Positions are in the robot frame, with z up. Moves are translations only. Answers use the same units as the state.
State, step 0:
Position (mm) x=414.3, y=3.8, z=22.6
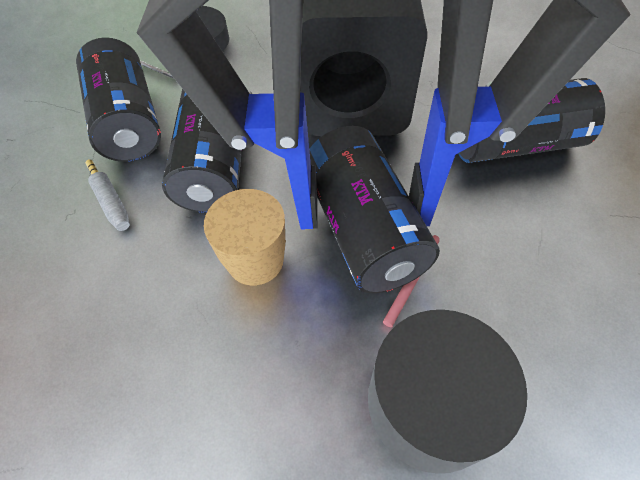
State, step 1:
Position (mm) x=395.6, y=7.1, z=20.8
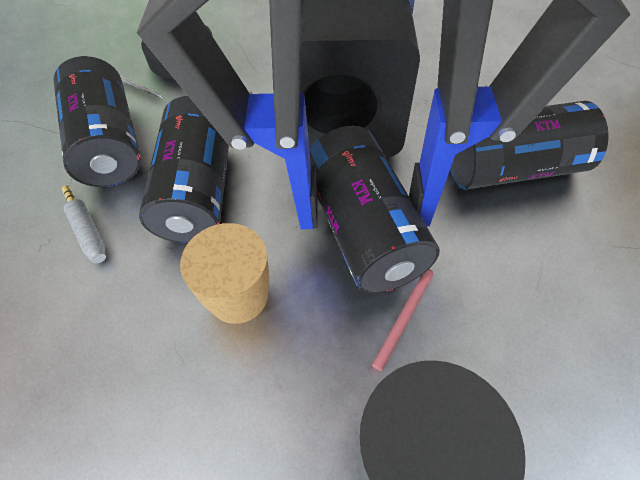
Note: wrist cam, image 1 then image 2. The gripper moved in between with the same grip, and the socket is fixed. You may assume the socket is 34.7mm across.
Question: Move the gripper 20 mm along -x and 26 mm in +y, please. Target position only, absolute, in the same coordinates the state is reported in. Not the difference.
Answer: x=375.6, y=33.1, z=20.8
